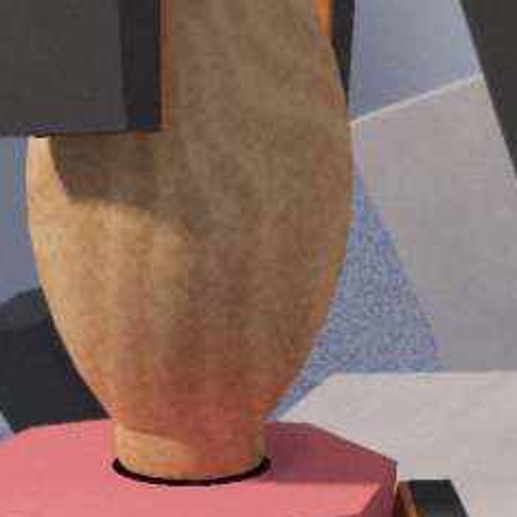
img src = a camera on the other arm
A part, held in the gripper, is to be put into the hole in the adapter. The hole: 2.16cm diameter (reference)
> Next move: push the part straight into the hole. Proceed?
Yes. It's lined up and straight, so guide it straight in.
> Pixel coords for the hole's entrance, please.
[190, 462]
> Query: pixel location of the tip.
[190, 459]
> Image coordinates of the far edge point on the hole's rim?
[190, 442]
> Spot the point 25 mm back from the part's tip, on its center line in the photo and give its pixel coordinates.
[189, 270]
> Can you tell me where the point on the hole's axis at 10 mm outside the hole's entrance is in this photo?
[190, 390]
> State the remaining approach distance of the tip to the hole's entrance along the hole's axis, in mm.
0.5 mm
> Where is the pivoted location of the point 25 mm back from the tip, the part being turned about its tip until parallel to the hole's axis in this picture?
[189, 270]
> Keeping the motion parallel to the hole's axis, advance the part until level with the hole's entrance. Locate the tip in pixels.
[190, 462]
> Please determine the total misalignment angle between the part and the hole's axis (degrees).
0
